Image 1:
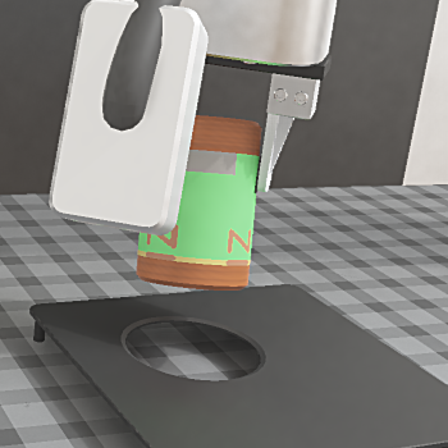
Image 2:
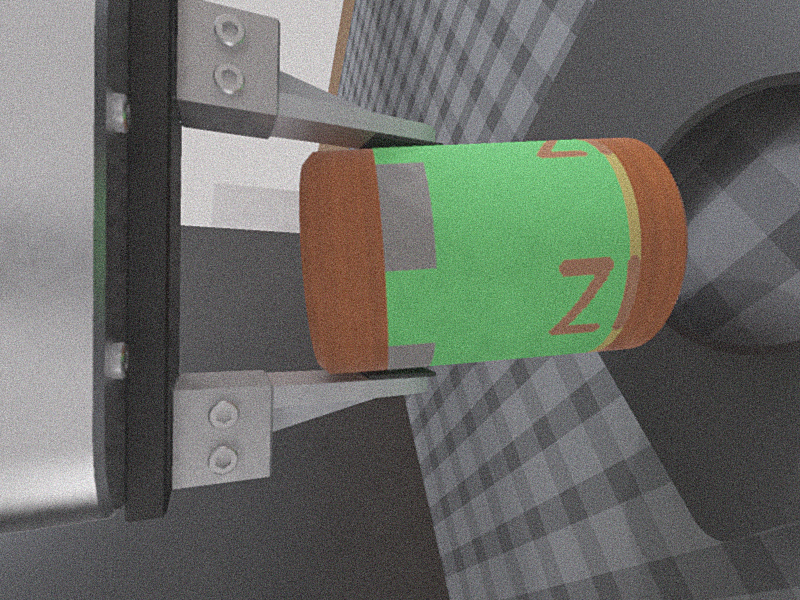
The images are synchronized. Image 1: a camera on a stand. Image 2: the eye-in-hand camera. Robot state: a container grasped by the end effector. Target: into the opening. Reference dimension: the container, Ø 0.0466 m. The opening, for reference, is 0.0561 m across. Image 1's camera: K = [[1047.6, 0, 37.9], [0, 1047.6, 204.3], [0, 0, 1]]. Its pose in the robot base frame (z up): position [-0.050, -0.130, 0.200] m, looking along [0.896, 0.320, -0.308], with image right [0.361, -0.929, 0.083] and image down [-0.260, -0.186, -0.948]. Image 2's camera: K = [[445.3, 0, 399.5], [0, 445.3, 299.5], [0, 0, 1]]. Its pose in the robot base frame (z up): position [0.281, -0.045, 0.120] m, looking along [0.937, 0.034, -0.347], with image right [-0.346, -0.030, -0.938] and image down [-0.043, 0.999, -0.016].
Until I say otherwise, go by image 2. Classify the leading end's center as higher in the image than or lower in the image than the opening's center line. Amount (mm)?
Lower, 8 mm
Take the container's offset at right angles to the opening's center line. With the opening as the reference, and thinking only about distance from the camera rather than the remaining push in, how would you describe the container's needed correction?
Closer to the camera
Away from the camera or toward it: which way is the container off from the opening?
away
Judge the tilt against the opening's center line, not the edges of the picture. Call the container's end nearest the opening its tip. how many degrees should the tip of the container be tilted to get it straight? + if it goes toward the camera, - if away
-14.0°
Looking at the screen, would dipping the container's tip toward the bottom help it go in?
Yes
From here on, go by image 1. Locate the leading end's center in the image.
(191, 283)
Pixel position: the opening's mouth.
(192, 346)
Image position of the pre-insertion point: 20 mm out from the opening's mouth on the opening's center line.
(199, 302)
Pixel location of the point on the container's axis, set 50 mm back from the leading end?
(201, 164)
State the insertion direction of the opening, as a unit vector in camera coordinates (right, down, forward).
[-0.08, 0.95, 0.31]
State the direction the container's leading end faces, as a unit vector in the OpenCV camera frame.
[-0.08, 1.00, 0.03]
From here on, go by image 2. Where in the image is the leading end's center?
(620, 245)
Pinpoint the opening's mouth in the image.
(739, 220)
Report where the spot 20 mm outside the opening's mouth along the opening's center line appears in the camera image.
(674, 212)
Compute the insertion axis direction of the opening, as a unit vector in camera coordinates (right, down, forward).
[0.94, 0.02, 0.35]
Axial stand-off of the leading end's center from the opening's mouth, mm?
23 mm
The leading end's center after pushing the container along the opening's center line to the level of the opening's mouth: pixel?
(691, 251)
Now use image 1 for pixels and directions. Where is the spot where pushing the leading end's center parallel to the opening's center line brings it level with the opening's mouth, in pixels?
(184, 333)
